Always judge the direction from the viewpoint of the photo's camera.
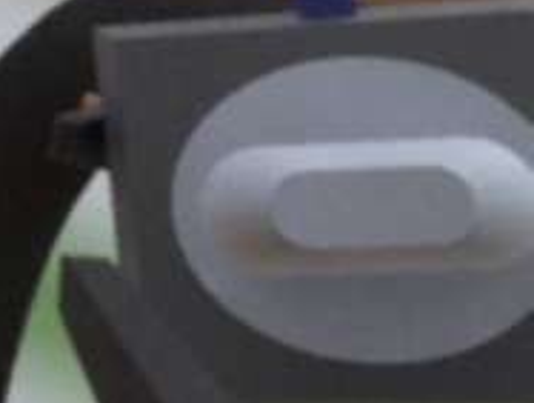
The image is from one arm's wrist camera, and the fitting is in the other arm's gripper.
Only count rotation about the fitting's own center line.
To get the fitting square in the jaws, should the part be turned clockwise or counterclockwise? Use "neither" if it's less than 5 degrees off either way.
clockwise
